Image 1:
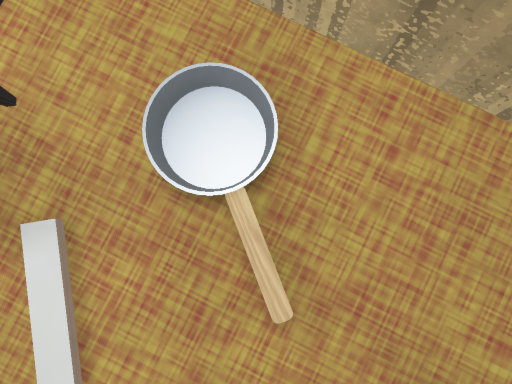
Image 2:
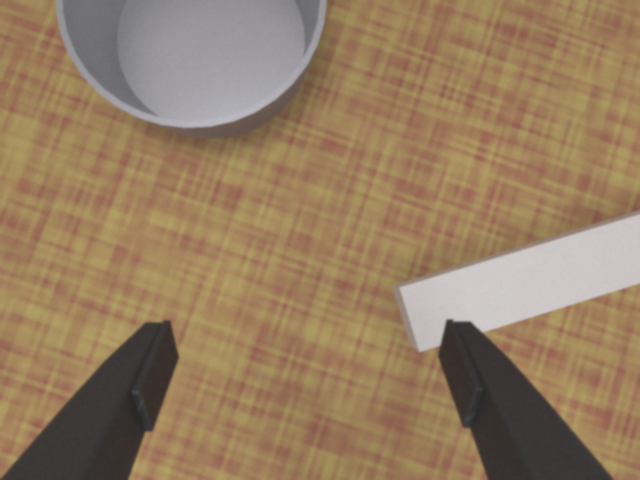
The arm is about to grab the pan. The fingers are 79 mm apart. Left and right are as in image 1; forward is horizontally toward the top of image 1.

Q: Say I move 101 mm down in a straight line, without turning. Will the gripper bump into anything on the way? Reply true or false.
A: false
